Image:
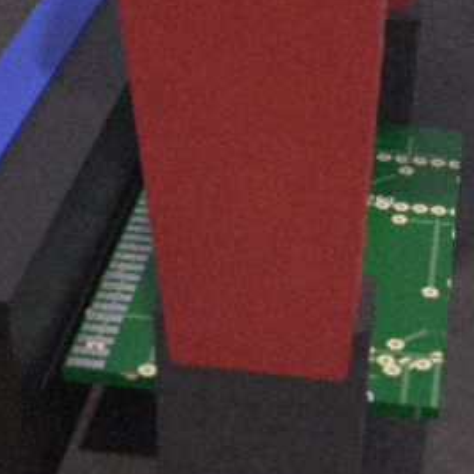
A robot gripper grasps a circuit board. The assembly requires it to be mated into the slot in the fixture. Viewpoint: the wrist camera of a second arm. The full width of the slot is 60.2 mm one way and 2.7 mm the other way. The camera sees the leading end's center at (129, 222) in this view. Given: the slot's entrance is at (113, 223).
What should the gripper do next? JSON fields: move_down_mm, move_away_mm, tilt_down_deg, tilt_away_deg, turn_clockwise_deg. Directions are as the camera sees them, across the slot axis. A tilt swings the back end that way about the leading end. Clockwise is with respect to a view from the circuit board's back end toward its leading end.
{"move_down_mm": 0.3, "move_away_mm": 0.0, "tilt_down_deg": 0, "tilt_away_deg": 0, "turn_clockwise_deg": 0}
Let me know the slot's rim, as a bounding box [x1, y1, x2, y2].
[40, 98, 167, 388]
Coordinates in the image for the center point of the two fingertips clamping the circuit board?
(307, 278)
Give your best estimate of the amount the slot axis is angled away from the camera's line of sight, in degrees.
77°
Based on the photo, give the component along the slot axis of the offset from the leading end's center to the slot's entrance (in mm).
1.8 mm
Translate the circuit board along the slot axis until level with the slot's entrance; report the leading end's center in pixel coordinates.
(113, 220)
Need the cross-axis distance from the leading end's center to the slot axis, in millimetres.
0.3 mm
